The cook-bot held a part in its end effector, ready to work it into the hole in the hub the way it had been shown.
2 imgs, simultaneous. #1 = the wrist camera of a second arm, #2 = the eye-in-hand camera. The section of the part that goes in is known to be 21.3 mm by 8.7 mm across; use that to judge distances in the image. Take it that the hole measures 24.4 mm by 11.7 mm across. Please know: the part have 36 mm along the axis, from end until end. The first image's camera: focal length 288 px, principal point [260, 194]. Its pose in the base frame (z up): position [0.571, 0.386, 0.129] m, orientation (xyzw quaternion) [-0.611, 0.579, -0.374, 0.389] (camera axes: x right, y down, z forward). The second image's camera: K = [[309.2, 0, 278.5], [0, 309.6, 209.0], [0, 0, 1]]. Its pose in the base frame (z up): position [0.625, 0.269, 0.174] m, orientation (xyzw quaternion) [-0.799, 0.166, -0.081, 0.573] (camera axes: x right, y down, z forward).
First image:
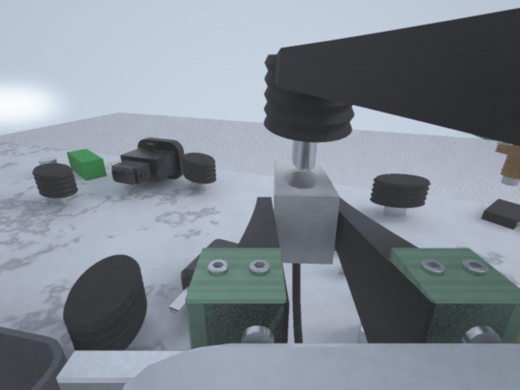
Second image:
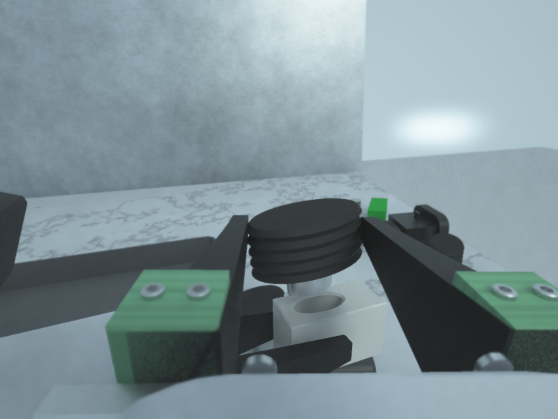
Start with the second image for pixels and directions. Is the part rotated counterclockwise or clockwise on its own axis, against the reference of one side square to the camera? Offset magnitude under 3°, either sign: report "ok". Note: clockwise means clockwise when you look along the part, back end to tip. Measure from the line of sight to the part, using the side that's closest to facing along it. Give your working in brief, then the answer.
Across its tip, its midline runs from [289, 295] to [330, 282]
Square to the camera, that would run from [288, 289] to [333, 287]
So it's rolled about 24° counterclockwise
Answer: counterclockwise

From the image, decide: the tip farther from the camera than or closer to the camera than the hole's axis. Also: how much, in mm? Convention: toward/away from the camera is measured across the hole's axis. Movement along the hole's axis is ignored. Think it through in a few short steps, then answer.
The second image: tip at [310, 288], hole at [318, 302]
The first image: tip at [303, 161], hole at [300, 177]
Let g be the gap along the axis, d the offset away from the second image's camera, and s the offset to the right in the second image
s ≈ -3.8 mm
In the second image it looks 5.3 mm out along the axis: 0.83 g + 0.56 d + 0.01 s = 5.3
In the first image it looks 0.6 mm across the axis (right is positive): -0.92 d + 0.38 s = 0.6
Solving: g = 7.9 mm, d = -2.2 mm
Answer: closer, 2.2 mm

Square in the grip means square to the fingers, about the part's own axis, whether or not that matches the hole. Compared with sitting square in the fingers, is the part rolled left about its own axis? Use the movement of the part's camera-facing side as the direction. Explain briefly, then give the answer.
Across its tip, its midline runs from [289, 295] to [330, 282]
Square in the fingers, that would run from [288, 291] to [332, 286]
So it's rolled about 19° right
Answer: no

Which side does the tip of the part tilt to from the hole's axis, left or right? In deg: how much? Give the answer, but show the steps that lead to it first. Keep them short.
Tip at [310, 288]
30 mm back along its center line: [305, 226]
If it were straight, that would be at [311, 224]
The difference has a component of 5.9 px left
At about 2.46 px/mm, that's 5.9 / 2.46 = 2.4 mm
Its back end leans asin(2.4 / 30) = 5° that way, so its tip points right
Answer: right, 5°

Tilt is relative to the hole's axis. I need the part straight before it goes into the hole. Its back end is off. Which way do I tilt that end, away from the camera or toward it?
Away from the camera.

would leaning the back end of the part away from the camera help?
yes

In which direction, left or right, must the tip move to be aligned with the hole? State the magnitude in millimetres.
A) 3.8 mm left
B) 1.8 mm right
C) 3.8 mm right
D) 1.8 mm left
C

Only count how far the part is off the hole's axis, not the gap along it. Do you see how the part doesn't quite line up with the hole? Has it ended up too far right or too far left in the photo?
It's ended up too far left.
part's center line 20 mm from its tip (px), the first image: [307, 106]
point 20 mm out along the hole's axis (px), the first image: [303, 126]
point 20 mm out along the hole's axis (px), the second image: [320, 262]
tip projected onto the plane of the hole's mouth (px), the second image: [310, 304]
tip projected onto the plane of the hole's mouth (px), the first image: [302, 181]

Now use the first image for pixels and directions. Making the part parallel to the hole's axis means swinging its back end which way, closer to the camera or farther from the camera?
farther
